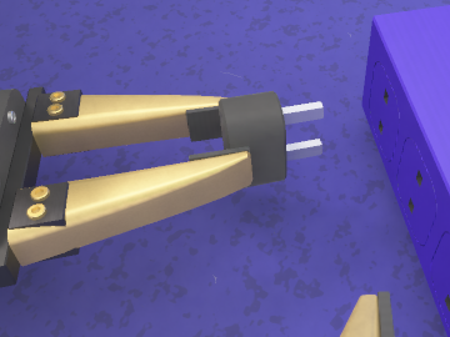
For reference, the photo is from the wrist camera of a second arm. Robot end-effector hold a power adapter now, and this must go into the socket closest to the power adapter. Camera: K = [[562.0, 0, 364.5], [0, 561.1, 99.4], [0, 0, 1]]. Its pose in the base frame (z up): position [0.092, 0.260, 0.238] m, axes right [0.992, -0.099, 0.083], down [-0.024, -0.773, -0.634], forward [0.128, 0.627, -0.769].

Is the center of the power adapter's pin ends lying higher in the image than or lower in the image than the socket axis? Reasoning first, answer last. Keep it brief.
Leading end at (322, 128), socket at (383, 112)
Gap along the axis ≈ 28.8 mm
Pushed straight in, it lands at (384, 117)
Its miss has a component of 4.6 px toward the bottom of the picture
Scale that way ≈ 2.22 px/mm
Offset = 4.6 / 2.22 = 2.1 mm
Answer: lower

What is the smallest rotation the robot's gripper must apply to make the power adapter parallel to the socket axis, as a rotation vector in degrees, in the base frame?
[1, -3, -1]

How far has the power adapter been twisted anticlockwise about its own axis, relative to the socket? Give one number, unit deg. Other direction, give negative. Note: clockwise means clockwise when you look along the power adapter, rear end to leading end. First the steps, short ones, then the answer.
Across its leading end, its midline runs from (321, 151) to (323, 104)
Matched to the socket, that would run from (319, 147) to (324, 108)
So it's rolled about 10° anticlockwise
Answer: +10

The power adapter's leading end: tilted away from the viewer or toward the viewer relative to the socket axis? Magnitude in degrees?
3 degrees away

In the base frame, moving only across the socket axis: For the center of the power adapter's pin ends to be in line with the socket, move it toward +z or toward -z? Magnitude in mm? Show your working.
Move toward the bottom of the picture ≈ -2.1 mm, along [0.15, -0.80, -0.58]
Move away from the viewer ≈ 0.7 mm, along [-0.11, 0.57, -0.81]
z: -2.1 × -0.58 + 0.7 × -0.81 = 0.7 mm
Answer: 0.7 mm +z

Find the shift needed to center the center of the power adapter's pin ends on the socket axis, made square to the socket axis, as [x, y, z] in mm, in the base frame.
[-0.4, 2.1, 0.6]

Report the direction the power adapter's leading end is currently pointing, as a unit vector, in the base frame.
[0.98, 0.21, -0.05]

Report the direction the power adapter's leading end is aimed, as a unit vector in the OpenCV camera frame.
[0.94, -0.16, 0.29]

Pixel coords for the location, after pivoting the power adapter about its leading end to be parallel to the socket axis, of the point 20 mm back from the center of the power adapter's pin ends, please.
(276, 137)
